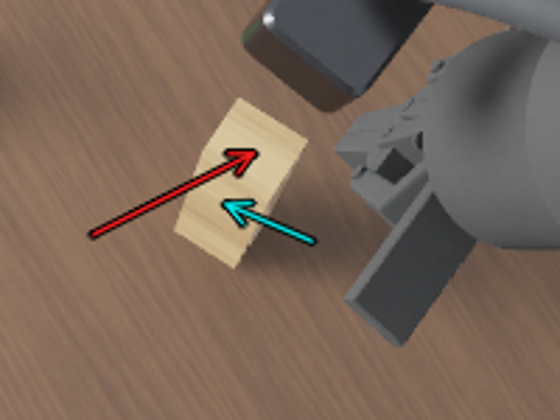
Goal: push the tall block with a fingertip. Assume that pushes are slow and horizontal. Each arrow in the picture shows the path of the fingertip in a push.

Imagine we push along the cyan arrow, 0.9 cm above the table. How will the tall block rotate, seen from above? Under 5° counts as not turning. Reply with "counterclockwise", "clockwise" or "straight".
counterclockwise
